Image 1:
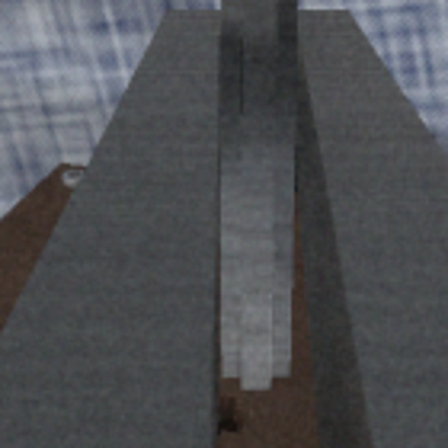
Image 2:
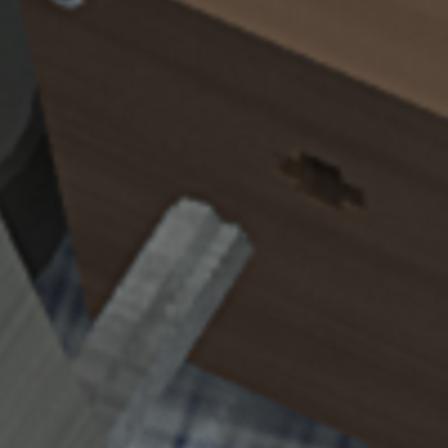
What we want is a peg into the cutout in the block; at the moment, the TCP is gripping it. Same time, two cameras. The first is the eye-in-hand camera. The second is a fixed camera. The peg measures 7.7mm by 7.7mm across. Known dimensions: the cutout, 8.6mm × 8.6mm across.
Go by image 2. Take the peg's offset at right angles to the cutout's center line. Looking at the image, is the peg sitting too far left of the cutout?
Yes
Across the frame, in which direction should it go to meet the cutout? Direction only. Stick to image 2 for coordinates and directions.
right
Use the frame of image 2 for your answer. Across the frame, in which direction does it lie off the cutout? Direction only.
left
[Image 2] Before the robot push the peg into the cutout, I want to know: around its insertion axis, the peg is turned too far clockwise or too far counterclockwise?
Too far counterclockwise
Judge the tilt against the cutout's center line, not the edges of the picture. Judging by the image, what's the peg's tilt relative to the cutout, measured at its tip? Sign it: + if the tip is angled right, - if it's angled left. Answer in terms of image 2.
3°
